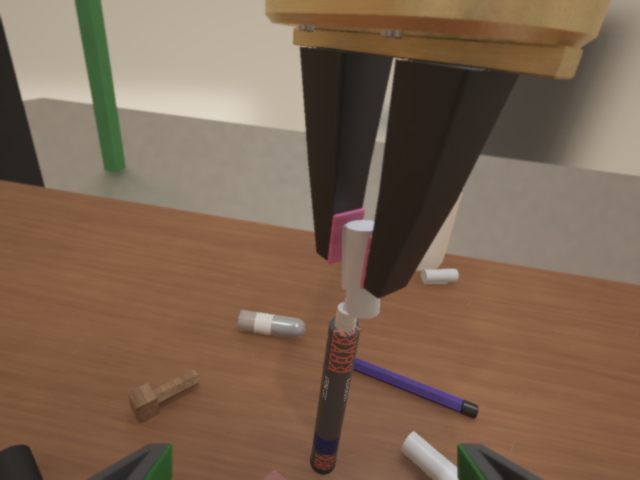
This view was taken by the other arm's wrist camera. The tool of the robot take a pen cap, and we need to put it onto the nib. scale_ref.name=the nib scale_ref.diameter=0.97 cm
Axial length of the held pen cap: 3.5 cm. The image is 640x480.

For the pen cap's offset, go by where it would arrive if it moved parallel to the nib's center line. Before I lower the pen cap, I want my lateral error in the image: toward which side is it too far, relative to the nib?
The right.
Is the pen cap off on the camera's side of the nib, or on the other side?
the camera's side
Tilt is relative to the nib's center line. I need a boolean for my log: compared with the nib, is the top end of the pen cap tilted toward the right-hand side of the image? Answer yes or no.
no
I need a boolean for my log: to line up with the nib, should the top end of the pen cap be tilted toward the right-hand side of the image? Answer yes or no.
yes
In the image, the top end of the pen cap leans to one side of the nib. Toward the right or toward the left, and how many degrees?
Toward the left, 8.0°
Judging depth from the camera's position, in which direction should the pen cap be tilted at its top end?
Toward the camera's position
